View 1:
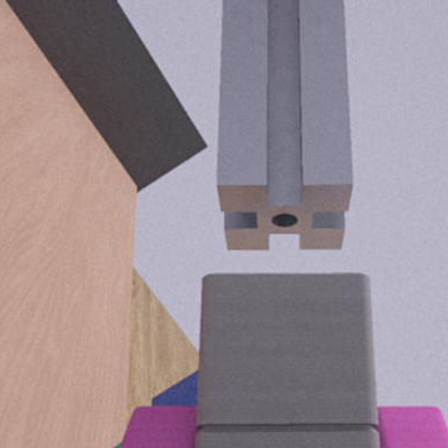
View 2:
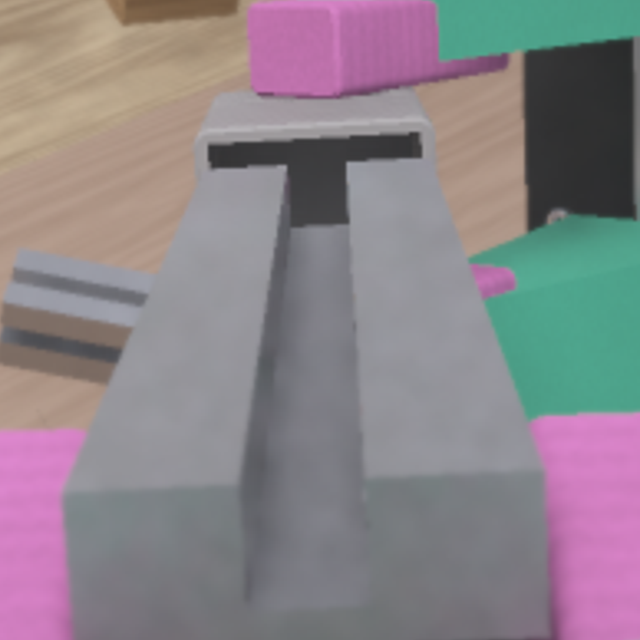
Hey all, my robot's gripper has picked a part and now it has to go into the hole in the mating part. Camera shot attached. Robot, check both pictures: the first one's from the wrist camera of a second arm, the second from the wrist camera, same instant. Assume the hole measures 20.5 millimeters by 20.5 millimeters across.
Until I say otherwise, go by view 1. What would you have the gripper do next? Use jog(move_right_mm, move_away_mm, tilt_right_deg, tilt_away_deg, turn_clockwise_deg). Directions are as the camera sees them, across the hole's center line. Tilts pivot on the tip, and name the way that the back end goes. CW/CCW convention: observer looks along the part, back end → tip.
jog(0.0, 0.2, 0, -1, 0)
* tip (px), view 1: (284, 220)
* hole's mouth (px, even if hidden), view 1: (285, 304)
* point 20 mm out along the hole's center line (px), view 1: (284, 191)
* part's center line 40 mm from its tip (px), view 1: (283, 27)
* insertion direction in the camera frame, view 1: [0.01, 0.94, -0.33]
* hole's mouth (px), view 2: (319, 242)
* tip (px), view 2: (322, 274)
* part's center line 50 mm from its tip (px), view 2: (319, 440)
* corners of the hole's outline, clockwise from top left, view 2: (207, 144), (420, 132), (429, 339), (221, 350)
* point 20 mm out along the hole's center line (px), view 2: (320, 287)
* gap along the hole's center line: 14.6 mm
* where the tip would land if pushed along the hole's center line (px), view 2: (321, 243)
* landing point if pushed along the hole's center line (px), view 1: (285, 304)
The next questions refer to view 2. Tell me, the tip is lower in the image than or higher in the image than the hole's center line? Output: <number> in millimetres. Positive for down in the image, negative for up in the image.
0.0
